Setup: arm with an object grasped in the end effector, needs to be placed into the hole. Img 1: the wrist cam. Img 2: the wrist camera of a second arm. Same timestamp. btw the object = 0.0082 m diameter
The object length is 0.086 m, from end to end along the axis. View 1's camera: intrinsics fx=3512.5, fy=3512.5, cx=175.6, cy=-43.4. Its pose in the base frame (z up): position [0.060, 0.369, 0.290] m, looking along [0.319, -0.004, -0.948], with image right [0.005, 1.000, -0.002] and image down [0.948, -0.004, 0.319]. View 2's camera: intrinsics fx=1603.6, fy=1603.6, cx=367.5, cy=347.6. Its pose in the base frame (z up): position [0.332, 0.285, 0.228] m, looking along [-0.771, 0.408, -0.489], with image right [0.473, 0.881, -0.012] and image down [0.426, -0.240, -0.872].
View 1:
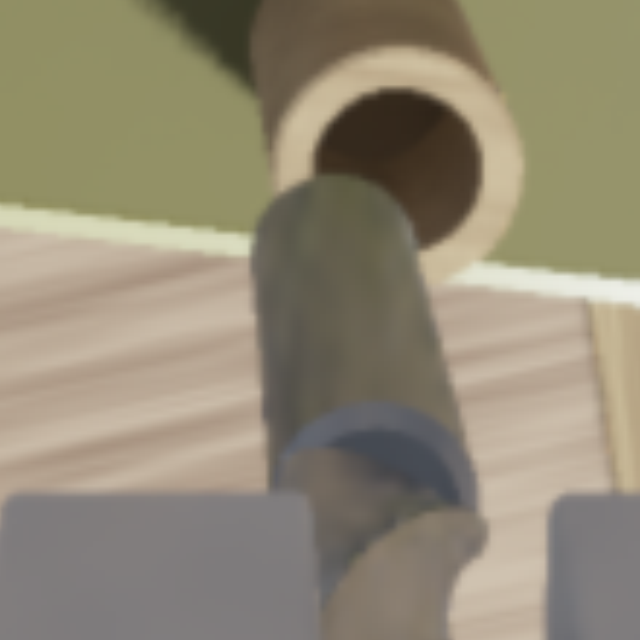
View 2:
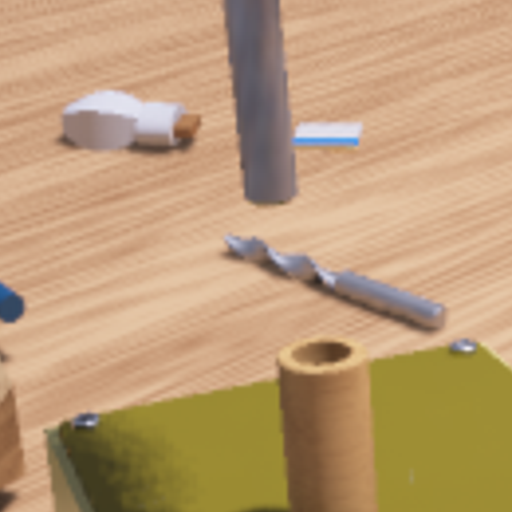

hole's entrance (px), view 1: (397, 171)
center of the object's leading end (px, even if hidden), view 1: (332, 250)
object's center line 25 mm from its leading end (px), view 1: (358, 402)
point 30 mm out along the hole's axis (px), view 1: (444, 329)
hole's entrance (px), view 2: (321, 352)
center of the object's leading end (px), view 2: (272, 200)
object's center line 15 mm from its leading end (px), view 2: (261, 102)
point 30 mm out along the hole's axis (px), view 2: (308, 167)
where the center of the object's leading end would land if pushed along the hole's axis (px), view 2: (284, 355)
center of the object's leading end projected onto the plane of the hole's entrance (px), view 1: (306, 127)

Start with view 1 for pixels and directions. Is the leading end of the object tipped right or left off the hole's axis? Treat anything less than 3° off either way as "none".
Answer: none

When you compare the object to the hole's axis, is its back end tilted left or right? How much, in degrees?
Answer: 1° left

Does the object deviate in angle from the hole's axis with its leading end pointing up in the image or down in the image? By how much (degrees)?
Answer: 1° down

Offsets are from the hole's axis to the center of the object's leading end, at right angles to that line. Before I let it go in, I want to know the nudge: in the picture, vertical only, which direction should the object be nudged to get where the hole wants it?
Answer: Down

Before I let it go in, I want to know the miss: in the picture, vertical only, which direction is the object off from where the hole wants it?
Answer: Up
